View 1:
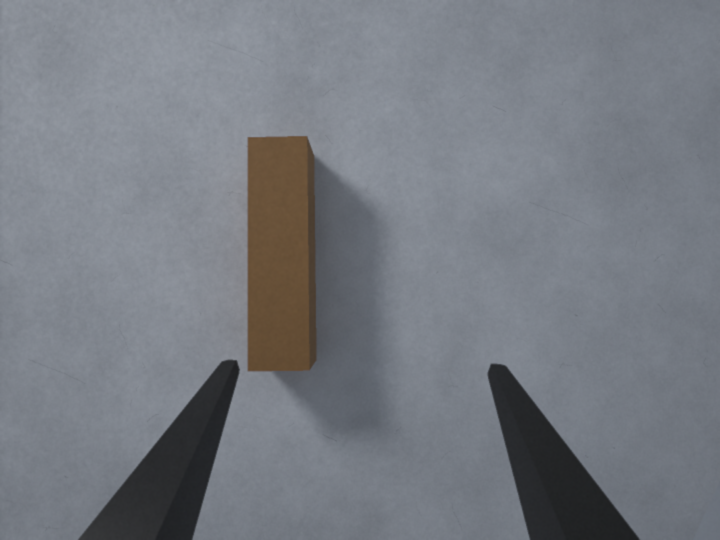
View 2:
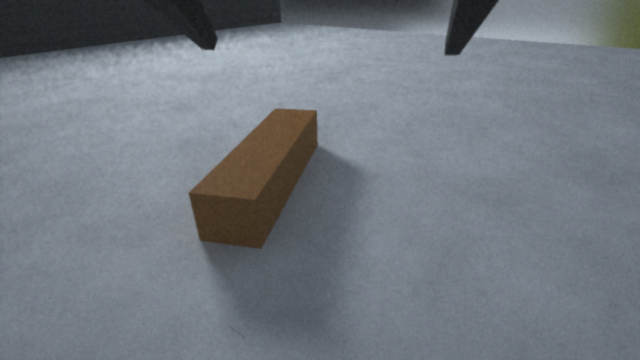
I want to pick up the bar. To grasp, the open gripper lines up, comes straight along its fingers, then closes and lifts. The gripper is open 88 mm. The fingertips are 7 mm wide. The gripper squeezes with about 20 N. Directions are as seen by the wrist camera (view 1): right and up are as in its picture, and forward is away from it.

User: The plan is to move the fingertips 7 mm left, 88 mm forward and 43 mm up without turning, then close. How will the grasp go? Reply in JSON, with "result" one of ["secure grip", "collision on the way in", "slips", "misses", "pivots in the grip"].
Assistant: {"result": "collision on the way in"}
